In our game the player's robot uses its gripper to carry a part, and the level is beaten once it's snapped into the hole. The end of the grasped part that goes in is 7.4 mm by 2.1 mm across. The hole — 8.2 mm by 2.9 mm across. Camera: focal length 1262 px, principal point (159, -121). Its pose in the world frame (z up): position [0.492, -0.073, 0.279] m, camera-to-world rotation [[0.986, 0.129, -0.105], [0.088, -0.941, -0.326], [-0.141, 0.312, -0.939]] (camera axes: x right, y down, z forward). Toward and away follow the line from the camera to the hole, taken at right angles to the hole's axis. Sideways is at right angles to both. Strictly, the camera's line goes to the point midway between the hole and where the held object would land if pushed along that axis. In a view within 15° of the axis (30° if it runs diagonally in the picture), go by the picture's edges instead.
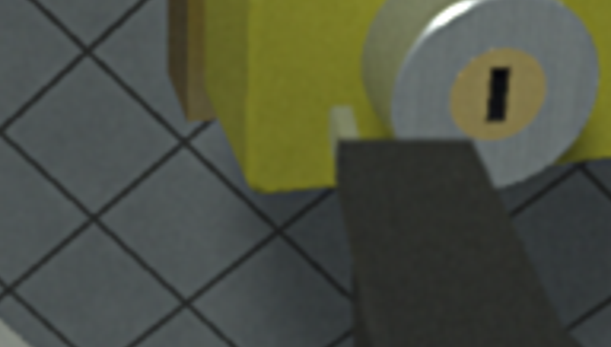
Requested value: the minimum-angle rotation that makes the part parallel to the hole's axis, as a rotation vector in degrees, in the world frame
[-4, 10, 1]

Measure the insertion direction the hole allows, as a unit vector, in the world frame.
[-0.31, -0.03, -0.95]

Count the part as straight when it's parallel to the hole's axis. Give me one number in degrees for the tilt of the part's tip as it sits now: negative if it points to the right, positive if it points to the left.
-10°

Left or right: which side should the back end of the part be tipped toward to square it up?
Right

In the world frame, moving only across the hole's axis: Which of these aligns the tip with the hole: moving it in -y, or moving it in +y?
+y

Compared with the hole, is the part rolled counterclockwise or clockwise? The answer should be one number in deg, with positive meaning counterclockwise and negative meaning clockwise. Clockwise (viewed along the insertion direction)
0

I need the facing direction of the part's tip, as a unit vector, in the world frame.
[-0.14, 0.04, -0.99]

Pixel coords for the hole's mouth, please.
(498, 94)

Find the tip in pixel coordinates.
(337, 119)

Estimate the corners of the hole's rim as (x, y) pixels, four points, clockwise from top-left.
(490, 67), (510, 65), (505, 121), (485, 123)

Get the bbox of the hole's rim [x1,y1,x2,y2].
[485, 65, 510, 123]

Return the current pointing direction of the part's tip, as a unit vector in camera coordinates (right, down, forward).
[0.00, -0.36, 0.93]

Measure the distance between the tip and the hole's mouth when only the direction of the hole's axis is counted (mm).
1.6 mm

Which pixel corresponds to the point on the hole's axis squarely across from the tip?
(503, 100)

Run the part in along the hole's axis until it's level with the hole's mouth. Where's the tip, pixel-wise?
(333, 113)

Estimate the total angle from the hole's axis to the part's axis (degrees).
11 deg
